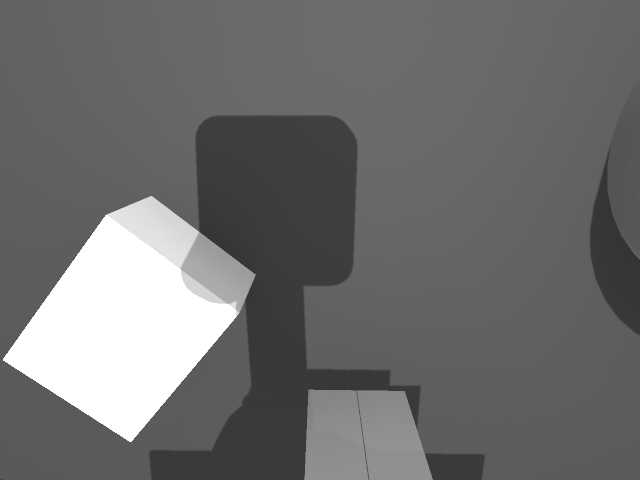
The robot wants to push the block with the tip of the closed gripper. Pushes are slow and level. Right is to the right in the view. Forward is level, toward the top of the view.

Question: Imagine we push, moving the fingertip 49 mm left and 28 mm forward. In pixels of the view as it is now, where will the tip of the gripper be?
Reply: (151, 307)

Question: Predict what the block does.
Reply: It slides, and turns counterclockwise by about 30° (seen from above).
